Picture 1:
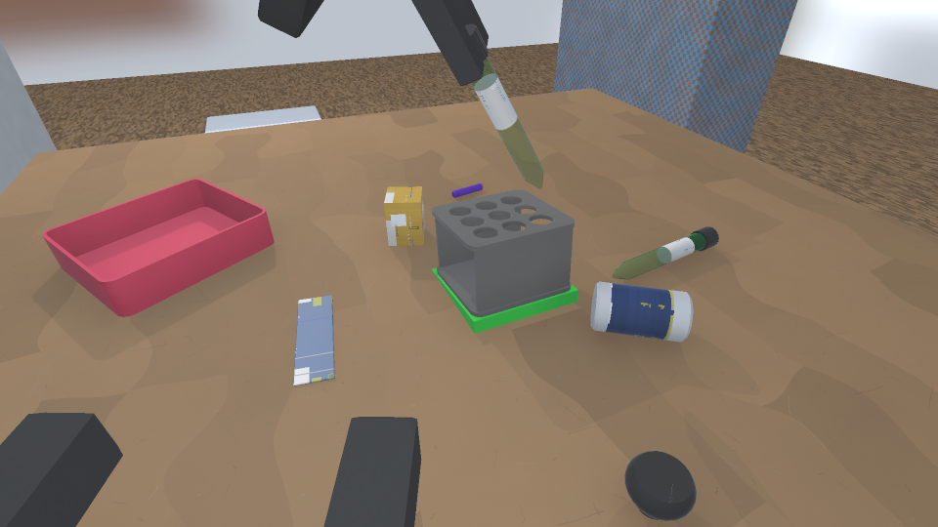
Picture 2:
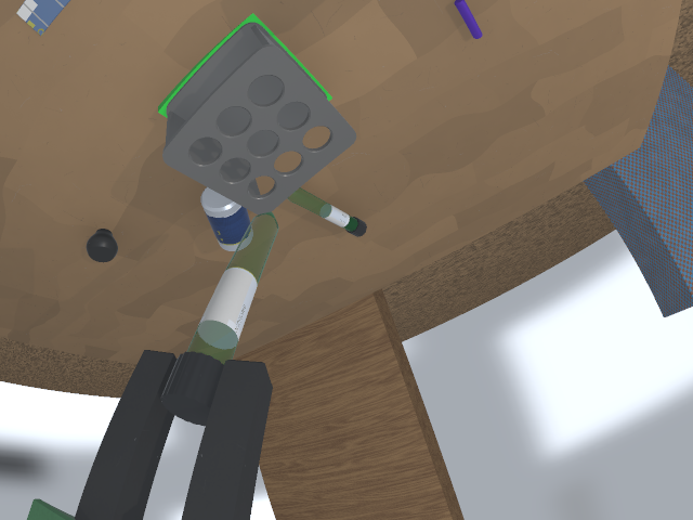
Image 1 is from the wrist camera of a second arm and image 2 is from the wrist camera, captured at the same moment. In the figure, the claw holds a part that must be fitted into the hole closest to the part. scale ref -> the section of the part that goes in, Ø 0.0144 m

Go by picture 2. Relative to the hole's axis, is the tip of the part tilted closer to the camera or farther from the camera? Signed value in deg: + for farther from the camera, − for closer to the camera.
24
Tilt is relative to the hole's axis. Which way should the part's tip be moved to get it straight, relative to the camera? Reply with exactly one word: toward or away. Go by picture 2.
toward
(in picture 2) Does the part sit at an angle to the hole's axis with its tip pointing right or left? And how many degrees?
Right, 21°
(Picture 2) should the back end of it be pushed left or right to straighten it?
right
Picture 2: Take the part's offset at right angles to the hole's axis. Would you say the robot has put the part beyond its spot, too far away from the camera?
No
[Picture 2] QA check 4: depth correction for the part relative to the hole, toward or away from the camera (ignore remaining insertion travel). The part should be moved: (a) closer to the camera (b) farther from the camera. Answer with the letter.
b
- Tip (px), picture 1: (540, 186)
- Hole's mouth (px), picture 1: (541, 219)
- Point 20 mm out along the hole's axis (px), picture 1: (542, 192)
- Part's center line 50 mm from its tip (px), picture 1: (510, 129)
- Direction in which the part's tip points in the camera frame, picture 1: [0.46, 0.58, 0.67]
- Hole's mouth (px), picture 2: (261, 187)
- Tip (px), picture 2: (270, 214)
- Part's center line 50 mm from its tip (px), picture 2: (243, 272)
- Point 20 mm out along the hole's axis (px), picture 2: (269, 211)
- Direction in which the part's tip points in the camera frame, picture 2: [0.02, -0.59, 0.81]
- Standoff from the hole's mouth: 24 mm
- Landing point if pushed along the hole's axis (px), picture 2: (261, 186)
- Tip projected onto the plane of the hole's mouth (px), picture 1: (539, 219)
